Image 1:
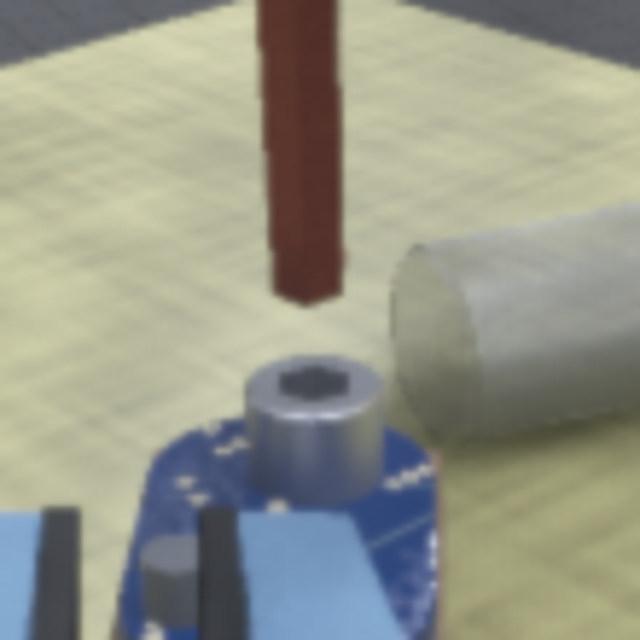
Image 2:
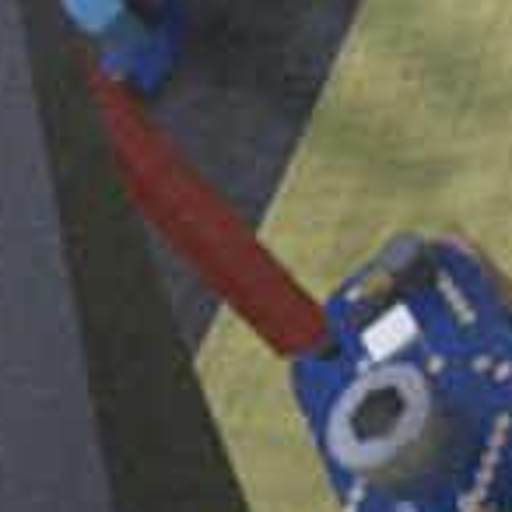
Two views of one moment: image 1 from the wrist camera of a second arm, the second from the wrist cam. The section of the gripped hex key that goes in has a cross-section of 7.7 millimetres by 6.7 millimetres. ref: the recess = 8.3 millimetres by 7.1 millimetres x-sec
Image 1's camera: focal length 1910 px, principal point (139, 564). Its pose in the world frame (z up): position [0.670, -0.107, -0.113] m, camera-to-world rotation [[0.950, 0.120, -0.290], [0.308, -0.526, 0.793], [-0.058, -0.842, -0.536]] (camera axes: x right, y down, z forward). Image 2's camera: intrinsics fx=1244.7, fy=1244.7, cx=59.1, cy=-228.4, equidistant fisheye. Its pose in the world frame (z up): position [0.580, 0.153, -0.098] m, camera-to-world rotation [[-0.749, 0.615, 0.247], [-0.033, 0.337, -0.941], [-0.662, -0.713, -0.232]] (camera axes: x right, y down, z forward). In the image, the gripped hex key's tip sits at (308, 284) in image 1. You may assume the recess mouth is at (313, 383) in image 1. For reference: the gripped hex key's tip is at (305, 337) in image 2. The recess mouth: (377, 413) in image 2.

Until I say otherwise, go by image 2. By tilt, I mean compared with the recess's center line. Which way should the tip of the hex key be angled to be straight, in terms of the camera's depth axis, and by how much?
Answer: Away from the camera, 17°
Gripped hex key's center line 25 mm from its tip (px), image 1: (300, 65)
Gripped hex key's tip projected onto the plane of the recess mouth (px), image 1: (309, 403)
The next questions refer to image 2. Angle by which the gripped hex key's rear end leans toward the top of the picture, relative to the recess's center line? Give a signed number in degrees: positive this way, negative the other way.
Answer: 5
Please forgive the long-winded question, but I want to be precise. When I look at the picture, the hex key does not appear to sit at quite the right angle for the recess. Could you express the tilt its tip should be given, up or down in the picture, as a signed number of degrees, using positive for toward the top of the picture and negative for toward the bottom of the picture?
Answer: +5°
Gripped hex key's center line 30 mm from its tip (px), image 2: (128, 147)
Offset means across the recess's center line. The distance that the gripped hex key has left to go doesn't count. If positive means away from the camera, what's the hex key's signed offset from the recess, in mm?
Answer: +4.0 mm
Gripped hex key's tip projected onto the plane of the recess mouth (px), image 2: (367, 389)
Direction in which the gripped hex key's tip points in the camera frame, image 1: [0.10, 0.63, 0.77]
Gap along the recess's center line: 0.0126 m
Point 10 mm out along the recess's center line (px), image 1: (312, 291)
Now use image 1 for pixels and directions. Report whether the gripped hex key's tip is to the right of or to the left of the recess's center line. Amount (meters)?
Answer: Left, 0.0004 m
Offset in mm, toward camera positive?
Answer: 4.2 mm
